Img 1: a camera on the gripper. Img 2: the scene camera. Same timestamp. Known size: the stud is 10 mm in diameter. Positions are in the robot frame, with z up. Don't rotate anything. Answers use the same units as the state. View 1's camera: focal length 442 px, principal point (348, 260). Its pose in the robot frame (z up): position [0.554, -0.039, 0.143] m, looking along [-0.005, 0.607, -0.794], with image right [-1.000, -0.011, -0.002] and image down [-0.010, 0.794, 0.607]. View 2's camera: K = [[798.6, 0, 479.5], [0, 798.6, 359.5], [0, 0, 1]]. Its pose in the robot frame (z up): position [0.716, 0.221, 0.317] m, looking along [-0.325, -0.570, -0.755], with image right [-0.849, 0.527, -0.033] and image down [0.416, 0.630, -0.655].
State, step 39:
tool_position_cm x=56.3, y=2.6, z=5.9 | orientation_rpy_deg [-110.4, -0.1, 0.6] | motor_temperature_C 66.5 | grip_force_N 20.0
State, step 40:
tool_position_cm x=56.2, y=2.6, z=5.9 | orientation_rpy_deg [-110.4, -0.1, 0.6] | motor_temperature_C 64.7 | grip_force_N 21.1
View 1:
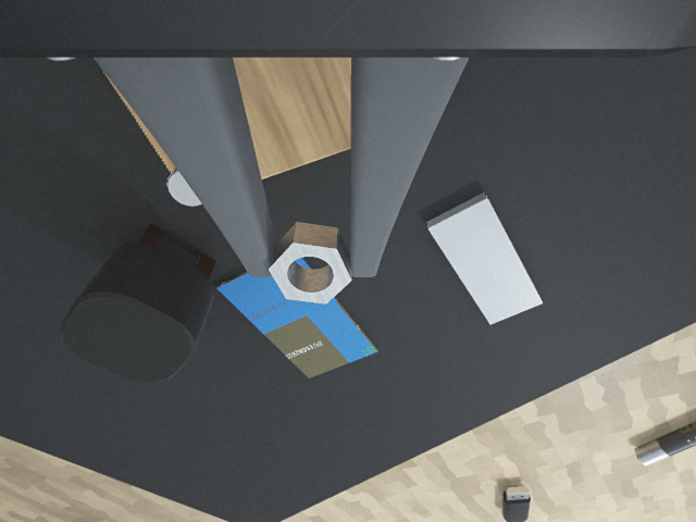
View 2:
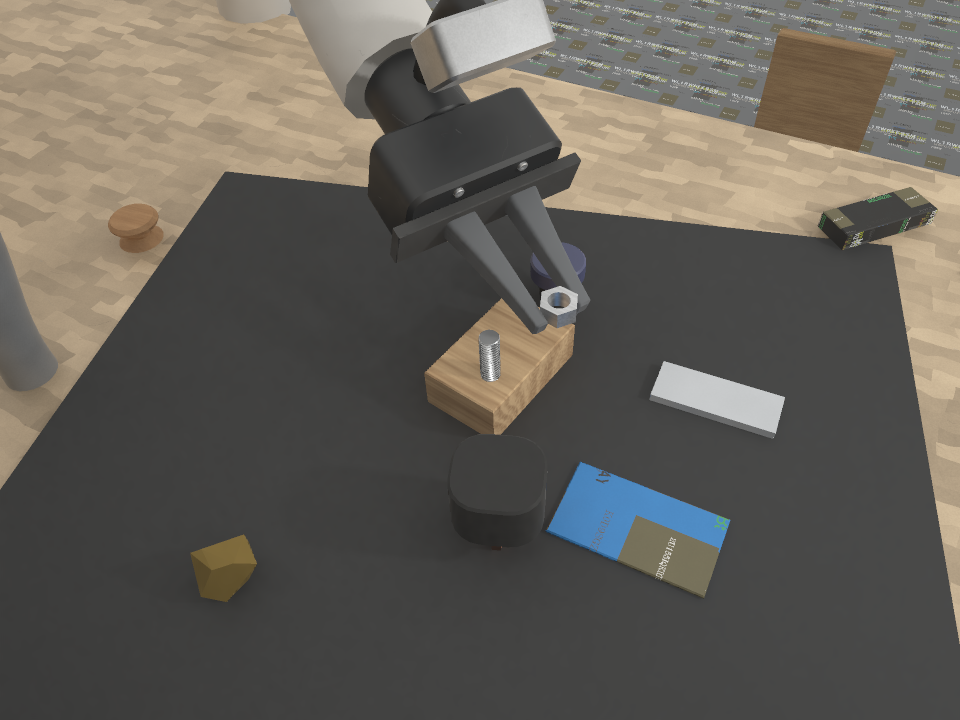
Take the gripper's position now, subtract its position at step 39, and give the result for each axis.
x=-0.1, y=0.0, z=0.0

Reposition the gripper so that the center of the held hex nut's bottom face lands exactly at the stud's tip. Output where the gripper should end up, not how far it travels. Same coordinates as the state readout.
x=59.1, y=1.4, z=5.1

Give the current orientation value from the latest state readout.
[-110.4, -0.1, 0.6]
